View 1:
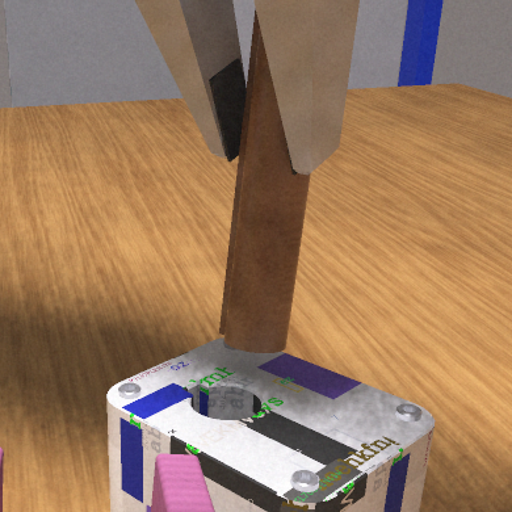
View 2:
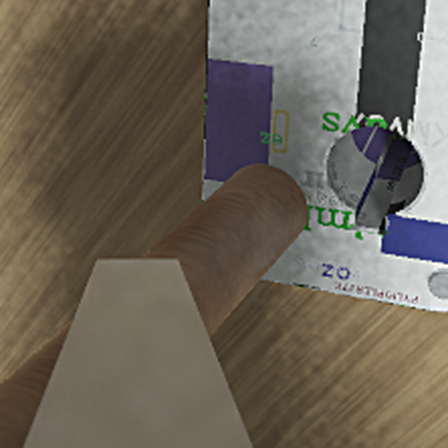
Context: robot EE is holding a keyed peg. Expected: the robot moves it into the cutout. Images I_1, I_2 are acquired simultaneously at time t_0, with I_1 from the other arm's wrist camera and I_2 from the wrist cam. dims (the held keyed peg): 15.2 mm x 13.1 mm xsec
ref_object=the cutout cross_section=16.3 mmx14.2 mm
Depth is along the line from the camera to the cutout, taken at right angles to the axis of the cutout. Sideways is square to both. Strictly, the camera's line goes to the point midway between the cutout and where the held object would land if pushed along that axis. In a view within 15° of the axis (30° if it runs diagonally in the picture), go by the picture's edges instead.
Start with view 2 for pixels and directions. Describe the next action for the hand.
Tilt the keyed peg's tail end 7 degrees to the right and 5 degrees nearer to the camera, pivoting on its tip. Move the keyed peg 11 mm to the right and 10 mm nearer to the camera. Then push it straight in.
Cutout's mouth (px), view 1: (226, 400)
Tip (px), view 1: (254, 343)
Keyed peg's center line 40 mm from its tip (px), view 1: (279, 150)
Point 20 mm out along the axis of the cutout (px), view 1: (230, 310)
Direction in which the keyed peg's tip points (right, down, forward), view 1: [-0.05, 0.94, 0.34]
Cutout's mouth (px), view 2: (373, 173)
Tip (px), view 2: (266, 204)
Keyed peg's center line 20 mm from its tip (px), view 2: (206, 265)
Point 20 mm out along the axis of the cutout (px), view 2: (347, 230)
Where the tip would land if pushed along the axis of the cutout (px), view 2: (277, 187)
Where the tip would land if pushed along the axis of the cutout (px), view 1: (253, 370)
